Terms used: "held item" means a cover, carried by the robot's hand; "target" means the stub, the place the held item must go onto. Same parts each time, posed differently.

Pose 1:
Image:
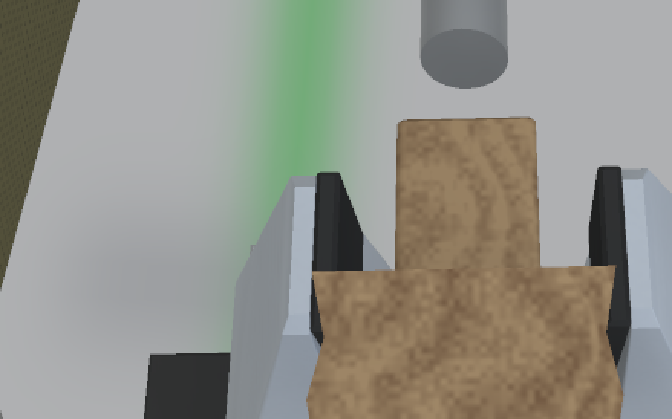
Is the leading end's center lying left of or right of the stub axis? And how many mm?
0.5 mm right
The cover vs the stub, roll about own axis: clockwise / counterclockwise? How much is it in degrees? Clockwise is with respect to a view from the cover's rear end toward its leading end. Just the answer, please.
0.0°
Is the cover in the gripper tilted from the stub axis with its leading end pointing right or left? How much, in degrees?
0.0°
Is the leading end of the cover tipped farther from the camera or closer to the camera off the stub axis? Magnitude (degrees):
0.0°
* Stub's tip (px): x=464, y=60
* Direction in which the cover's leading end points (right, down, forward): [-0.01, -0.89, 0.46]

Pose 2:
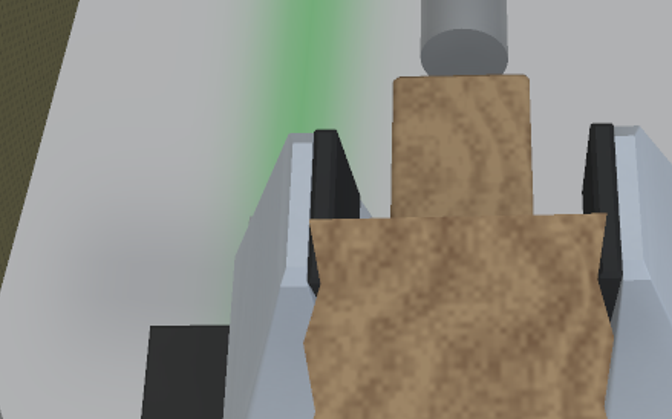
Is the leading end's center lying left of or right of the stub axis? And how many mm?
0.0 mm
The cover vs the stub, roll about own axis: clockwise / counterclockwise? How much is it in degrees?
0.0°
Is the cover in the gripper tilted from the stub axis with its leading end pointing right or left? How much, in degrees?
0.0°
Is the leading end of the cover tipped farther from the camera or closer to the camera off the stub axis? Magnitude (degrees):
0.0°
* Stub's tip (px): x=464, y=60
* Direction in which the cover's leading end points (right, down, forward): [-0.01, -0.89, 0.46]

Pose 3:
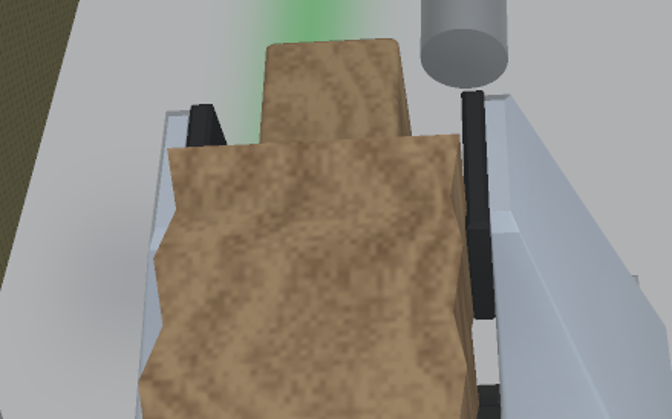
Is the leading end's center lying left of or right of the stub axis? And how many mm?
13.1 mm left
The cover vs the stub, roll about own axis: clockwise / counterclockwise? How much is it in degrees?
0.0°
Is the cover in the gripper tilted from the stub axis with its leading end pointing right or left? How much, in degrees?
0.8° left
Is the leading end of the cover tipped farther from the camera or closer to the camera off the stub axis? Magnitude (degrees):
10.8° farther
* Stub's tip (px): x=464, y=60
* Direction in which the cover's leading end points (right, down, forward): [-0.03, -0.79, 0.62]

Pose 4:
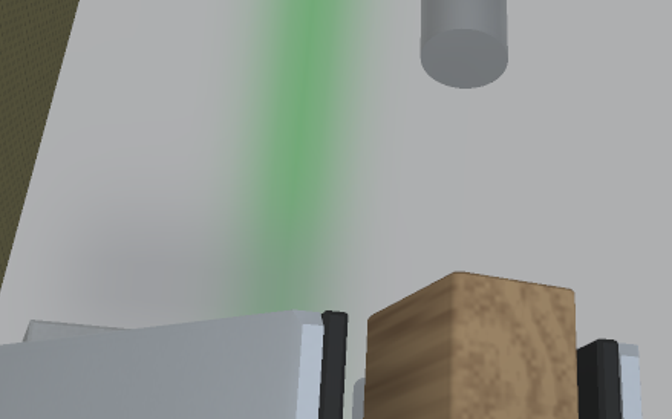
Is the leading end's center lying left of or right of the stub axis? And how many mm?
0.1 mm right
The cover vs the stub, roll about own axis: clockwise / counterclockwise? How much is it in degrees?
30.3° clockwise
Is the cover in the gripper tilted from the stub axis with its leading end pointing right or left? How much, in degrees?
1.1° right
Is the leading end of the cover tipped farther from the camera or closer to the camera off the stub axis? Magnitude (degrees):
1.5° farther
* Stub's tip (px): x=464, y=60
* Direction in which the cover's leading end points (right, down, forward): [0.01, -0.88, 0.48]

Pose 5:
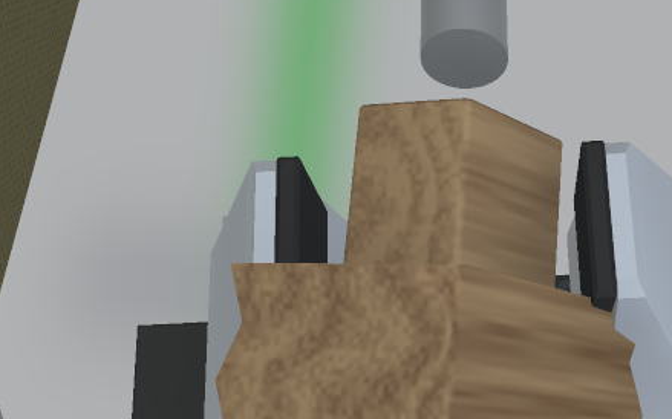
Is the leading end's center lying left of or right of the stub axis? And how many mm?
0.0 mm
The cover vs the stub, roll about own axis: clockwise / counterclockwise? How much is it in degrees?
28.4° counterclockwise
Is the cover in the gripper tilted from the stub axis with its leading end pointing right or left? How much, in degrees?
4.8° right
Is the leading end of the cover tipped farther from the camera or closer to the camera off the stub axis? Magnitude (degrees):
8.3° closer
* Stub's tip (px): x=464, y=60
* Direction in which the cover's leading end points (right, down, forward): [0.07, -0.94, 0.33]

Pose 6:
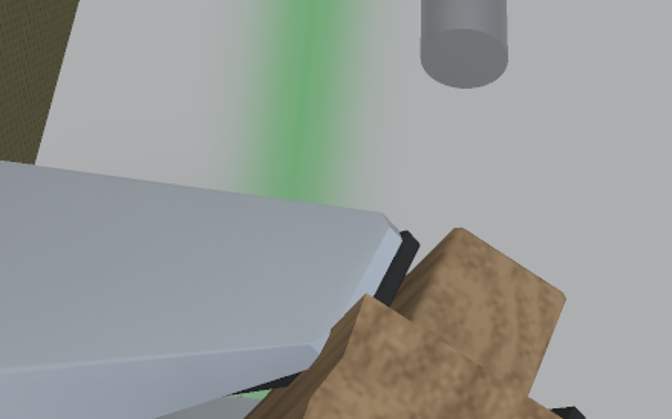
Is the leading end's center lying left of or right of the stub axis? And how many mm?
0.6 mm right
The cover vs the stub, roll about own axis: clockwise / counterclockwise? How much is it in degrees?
25.1° clockwise
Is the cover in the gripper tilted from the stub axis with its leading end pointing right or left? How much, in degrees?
21.9° right
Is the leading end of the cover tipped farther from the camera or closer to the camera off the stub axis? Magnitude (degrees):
20.5° farther
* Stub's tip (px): x=464, y=60
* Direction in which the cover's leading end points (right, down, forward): [0.36, -0.63, 0.69]

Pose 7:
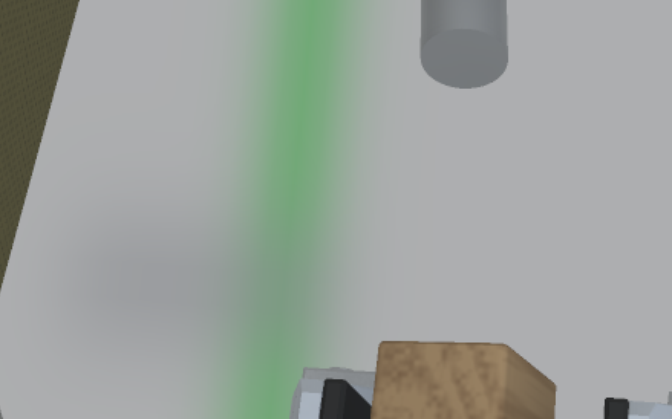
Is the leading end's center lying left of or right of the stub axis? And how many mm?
0.5 mm right
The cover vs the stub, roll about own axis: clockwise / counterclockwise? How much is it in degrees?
15.3° counterclockwise
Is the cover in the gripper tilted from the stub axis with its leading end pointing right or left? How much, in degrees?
5.5° right
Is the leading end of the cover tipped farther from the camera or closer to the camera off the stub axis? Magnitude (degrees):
0.1° closer
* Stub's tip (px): x=464, y=60
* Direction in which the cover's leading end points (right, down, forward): [0.08, -0.89, 0.46]
